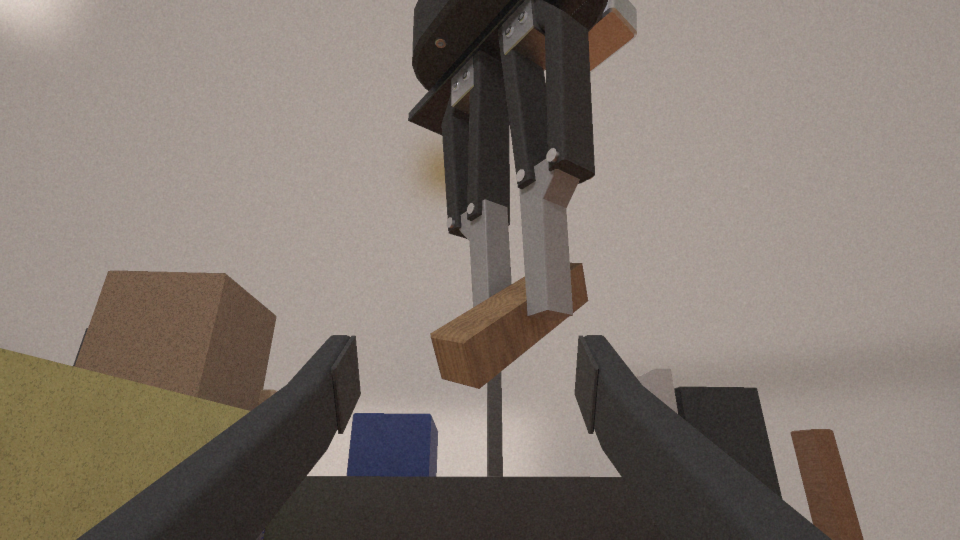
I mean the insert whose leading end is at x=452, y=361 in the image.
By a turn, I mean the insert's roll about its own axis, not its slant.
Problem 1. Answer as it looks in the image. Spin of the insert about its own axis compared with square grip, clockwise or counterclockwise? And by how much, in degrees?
20° clockwise
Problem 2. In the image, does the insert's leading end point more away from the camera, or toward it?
Toward
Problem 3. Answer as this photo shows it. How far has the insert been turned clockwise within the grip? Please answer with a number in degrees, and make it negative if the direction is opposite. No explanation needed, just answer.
20
